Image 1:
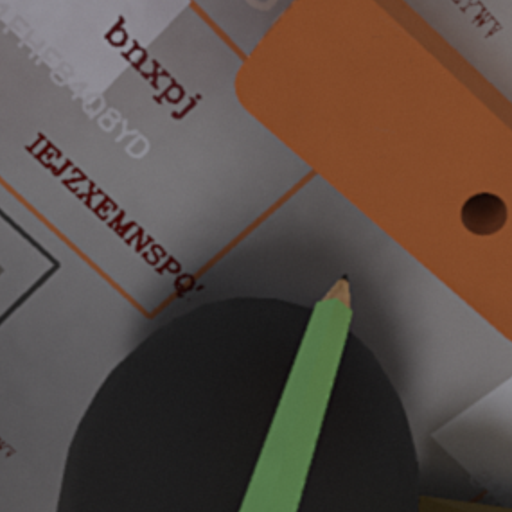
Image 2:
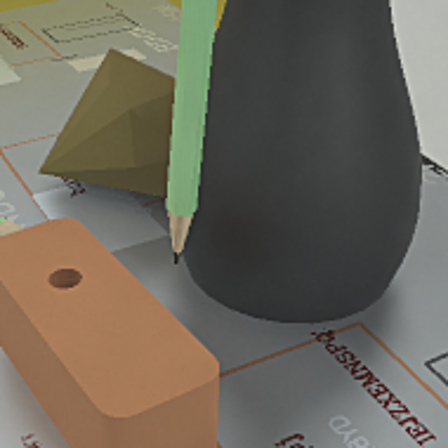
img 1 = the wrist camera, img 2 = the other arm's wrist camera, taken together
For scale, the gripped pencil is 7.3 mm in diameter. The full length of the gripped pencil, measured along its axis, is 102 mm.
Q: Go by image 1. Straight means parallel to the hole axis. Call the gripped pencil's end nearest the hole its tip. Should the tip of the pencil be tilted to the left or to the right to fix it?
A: The tip should be tilted to the left.
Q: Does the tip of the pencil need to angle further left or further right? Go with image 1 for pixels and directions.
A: Further left
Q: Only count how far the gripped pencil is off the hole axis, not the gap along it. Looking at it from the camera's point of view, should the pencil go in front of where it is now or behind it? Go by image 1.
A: front
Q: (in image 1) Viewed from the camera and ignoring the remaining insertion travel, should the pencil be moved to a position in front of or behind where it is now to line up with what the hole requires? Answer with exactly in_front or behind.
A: in_front
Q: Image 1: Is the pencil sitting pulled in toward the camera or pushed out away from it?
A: Pushed out away from the camera, 11.9 mm.
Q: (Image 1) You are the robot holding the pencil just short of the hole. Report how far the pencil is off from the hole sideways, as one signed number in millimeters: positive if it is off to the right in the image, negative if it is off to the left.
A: -25.8 mm
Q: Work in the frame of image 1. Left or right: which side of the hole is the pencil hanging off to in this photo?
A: left
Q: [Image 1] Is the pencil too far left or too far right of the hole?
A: left
